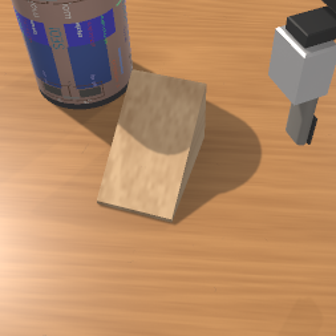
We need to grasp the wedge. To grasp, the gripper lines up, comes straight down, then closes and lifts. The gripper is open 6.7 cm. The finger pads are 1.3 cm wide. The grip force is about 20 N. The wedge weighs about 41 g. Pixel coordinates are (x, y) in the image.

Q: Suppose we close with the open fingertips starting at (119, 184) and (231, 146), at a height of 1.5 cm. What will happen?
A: It slips out of the fingers as they lift.
